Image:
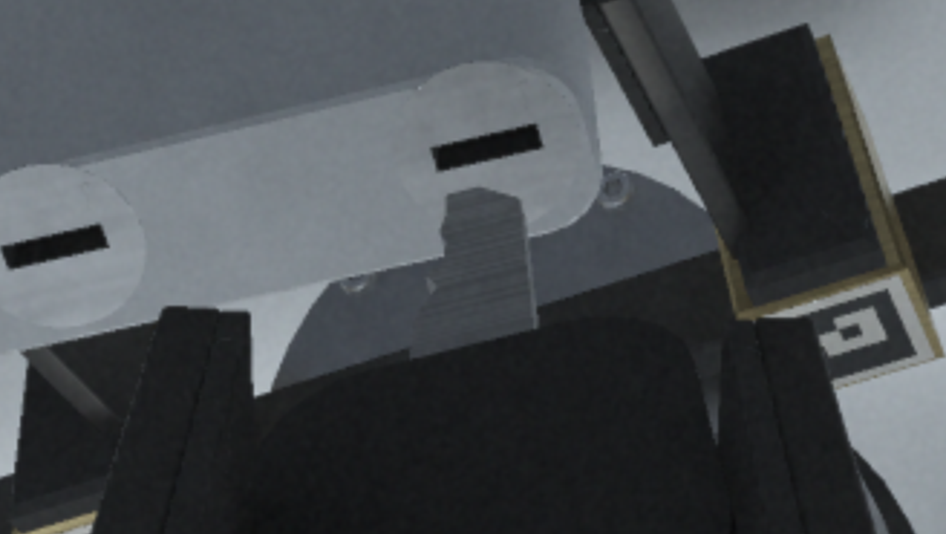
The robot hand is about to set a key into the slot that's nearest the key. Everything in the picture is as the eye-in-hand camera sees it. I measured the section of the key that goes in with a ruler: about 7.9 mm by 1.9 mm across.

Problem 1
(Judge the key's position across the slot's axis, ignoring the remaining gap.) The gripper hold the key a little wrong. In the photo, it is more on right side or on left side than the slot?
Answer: Left side
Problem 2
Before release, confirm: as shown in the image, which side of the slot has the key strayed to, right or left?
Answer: Left
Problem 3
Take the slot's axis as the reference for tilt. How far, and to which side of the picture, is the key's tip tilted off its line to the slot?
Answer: 2° to the left
